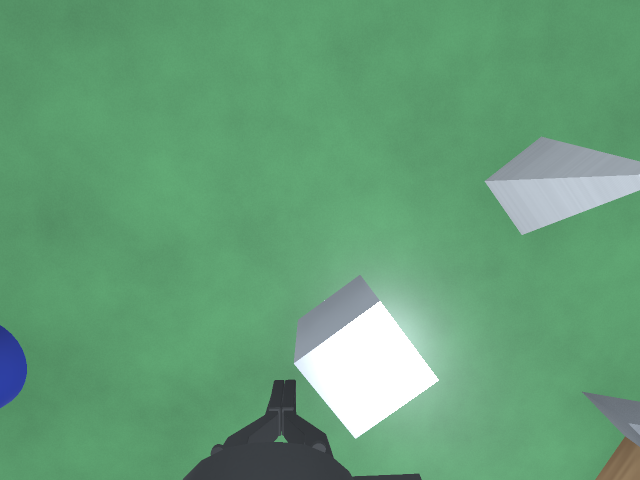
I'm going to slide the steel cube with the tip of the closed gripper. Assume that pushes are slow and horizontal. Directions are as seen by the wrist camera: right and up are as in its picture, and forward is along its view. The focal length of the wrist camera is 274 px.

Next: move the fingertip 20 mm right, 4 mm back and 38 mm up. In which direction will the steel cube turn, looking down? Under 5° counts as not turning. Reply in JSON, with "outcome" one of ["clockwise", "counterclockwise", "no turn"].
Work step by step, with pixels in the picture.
The push goes from (285, 392) to (320, 326).
In the picture, it goes mostly up.
The center of mass is at (358, 345). Projected to the push's height, it's at (353, 333).
The push's line passes left of the center of mass.
Pushing up, left of the center of mass, turns it clockwise.
Answer: {"outcome": "clockwise"}
